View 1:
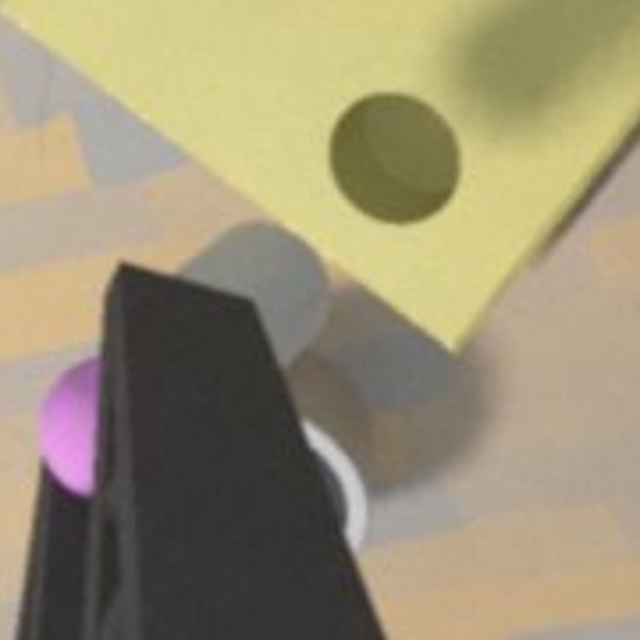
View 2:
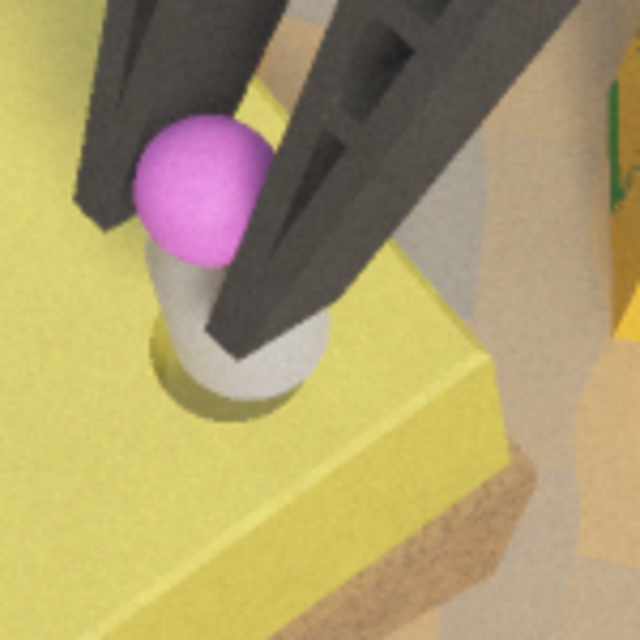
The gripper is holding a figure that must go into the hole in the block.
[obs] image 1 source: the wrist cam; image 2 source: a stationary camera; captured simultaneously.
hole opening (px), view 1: (393, 159)
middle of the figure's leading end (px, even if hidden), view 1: (267, 284)
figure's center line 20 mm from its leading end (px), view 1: (171, 373)
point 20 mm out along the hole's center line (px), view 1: (317, 228)
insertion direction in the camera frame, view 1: [0.46, -0.39, 0.80]
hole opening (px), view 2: (231, 345)
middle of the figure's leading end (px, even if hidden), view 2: (250, 326)
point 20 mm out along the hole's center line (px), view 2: (206, 263)
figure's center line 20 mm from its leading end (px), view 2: (224, 239)
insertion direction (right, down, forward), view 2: [0.27, 0.40, 0.87]
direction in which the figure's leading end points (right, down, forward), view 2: [0.27, 0.40, 0.87]
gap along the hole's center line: 21.5 mm
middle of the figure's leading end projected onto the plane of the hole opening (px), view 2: (275, 412)
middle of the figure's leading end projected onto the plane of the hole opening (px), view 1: (352, 207)
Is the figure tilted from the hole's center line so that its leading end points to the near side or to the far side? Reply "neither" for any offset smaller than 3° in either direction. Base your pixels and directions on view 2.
neither
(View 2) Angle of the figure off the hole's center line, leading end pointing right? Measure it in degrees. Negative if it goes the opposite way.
0
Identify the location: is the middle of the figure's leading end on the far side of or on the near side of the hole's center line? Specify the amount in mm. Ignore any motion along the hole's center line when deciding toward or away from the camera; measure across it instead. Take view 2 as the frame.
6.5 mm to the near side
